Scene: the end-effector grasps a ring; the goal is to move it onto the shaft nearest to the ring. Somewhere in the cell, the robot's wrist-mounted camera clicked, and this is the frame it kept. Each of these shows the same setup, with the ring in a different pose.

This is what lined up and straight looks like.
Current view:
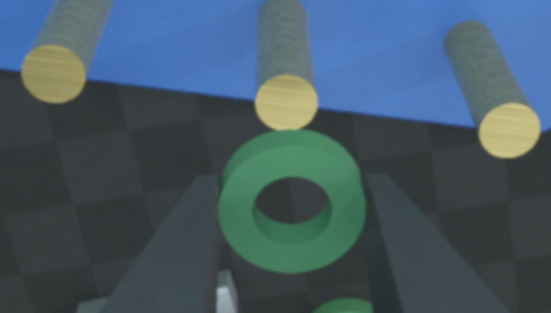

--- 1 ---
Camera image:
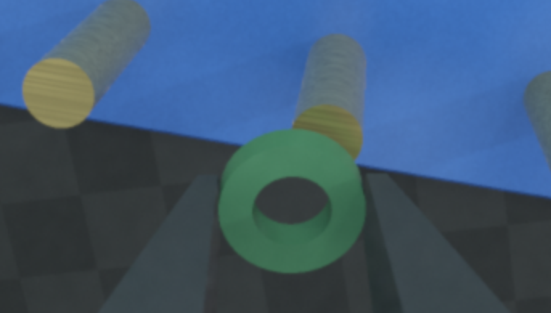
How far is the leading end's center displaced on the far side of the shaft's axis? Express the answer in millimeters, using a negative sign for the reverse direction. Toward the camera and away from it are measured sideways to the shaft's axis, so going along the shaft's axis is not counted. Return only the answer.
+7

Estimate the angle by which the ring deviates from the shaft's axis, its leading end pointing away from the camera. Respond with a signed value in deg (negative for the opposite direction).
-6

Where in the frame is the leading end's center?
(291, 191)

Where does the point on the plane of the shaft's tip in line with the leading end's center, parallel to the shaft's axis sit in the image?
(292, 186)

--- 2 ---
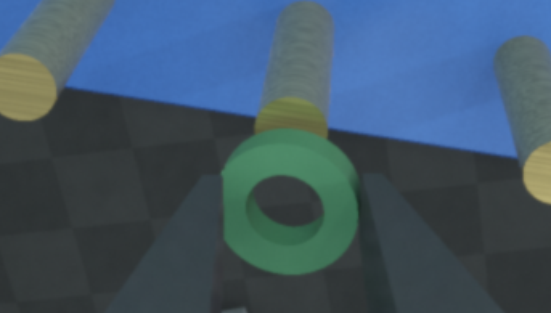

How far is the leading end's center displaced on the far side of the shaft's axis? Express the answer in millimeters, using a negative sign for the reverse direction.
+8

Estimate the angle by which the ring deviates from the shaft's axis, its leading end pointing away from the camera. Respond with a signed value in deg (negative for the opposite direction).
+2

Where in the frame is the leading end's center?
(291, 192)

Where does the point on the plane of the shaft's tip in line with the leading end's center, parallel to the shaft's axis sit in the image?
(292, 183)
